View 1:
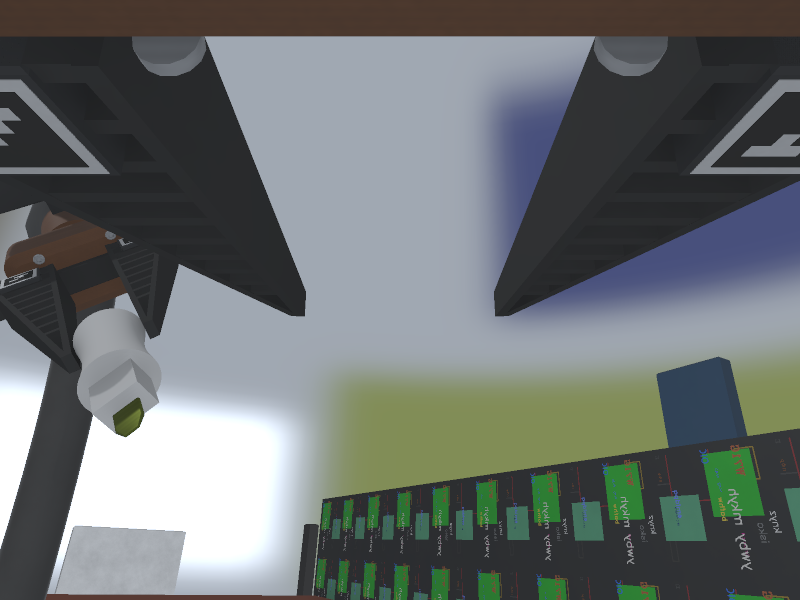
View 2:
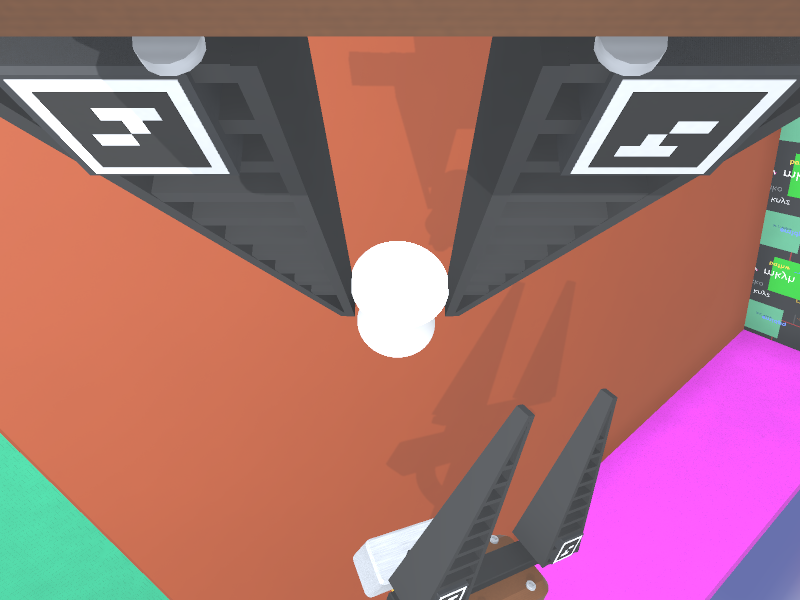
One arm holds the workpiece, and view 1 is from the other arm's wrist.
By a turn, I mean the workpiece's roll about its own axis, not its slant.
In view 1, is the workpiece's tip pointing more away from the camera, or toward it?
Toward
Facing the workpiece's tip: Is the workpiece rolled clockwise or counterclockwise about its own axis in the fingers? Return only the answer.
Counterclockwise
